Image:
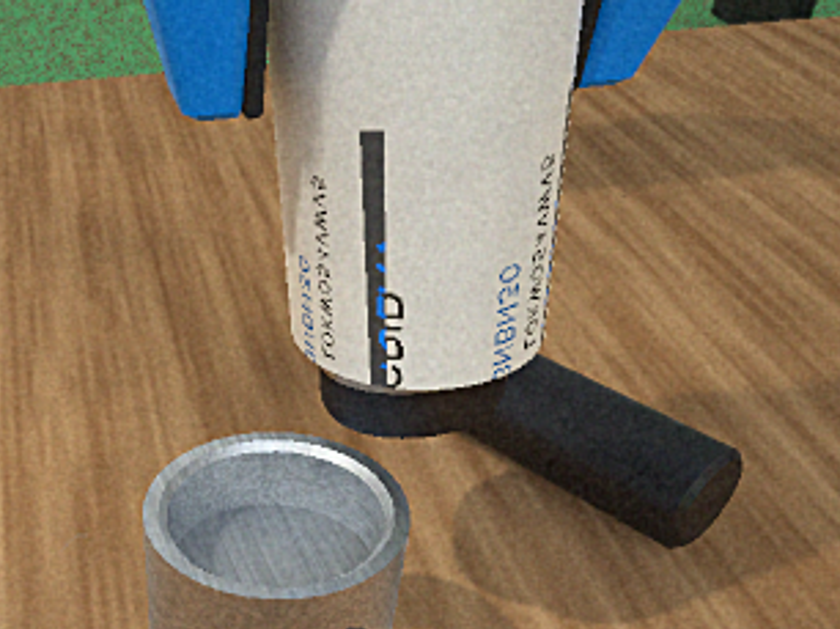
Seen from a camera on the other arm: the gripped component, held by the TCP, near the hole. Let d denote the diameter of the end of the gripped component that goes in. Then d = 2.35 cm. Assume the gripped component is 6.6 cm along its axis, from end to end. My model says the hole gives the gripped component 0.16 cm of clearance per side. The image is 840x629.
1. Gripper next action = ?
Swing the gripped component's rear end 7° right and 5° towards the camera, pivoting on its lower end. Shift the gripped component 15.4 mm left and 21.0 mm towards the camera. Then push it straight in.
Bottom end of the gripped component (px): (411, 395)
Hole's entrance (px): (275, 508)
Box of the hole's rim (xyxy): [167, 445, 385, 581]
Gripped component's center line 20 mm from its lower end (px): (413, 242)
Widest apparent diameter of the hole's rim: 219 px
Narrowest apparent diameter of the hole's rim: 136 px
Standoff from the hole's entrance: 3.9 mm
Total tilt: 9°
